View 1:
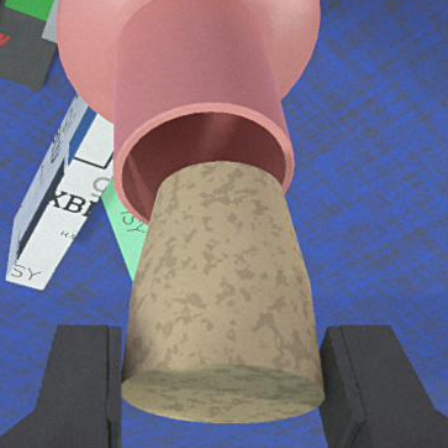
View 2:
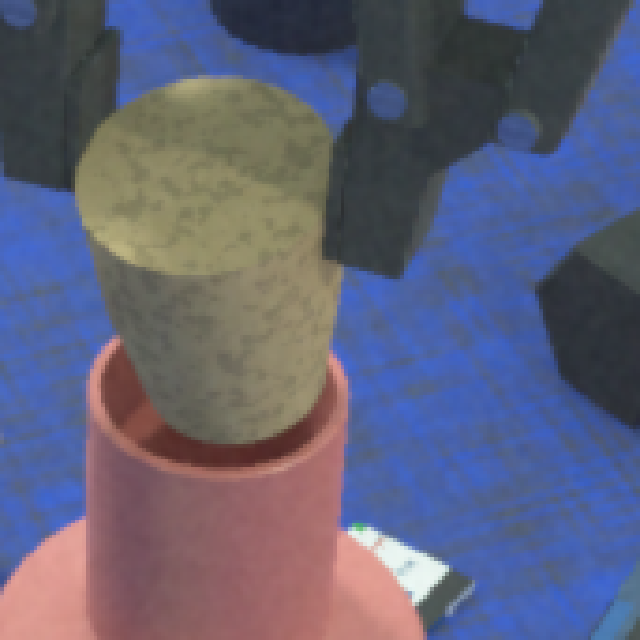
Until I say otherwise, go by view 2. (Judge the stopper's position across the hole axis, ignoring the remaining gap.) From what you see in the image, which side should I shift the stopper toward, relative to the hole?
The left
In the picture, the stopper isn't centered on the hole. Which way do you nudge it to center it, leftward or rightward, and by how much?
Leftward, 2 mm
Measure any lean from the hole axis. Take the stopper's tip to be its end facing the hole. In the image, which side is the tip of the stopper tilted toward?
Right
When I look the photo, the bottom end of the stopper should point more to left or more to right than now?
left
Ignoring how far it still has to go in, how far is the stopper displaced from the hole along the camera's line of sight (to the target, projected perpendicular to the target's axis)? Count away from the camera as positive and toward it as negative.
-2 mm
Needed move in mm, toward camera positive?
-2 mm
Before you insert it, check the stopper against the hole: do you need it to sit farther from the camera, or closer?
Farther
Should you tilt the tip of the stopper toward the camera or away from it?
toward
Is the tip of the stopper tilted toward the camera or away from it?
away
